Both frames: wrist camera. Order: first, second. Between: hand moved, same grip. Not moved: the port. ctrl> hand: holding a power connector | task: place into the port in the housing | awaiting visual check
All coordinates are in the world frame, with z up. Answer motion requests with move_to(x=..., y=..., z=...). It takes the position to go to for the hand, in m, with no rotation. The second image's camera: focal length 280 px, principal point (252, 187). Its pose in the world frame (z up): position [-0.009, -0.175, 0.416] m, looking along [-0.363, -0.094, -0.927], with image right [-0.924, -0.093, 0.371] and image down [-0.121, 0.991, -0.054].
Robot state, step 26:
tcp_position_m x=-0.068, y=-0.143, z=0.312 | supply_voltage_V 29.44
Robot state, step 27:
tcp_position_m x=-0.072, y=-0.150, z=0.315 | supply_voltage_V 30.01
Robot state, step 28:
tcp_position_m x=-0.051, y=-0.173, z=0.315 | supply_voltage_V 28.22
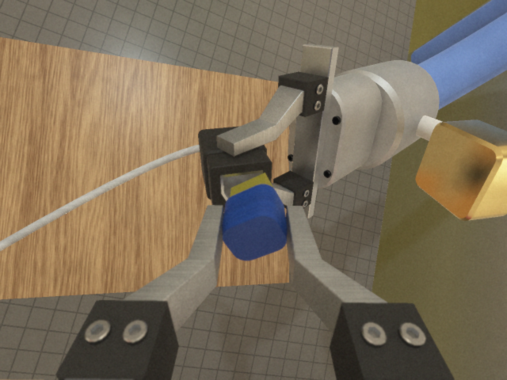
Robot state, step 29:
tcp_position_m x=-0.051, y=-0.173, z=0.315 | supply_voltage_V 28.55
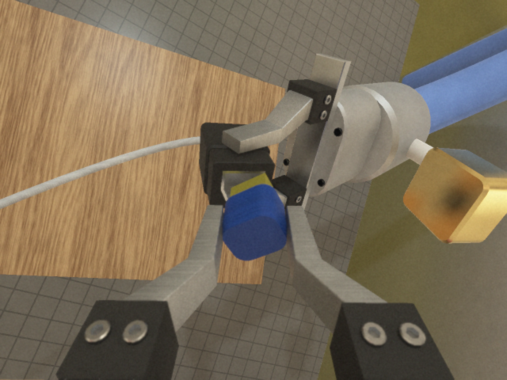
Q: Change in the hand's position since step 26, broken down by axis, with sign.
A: x=0.017, y=-0.030, z=0.003
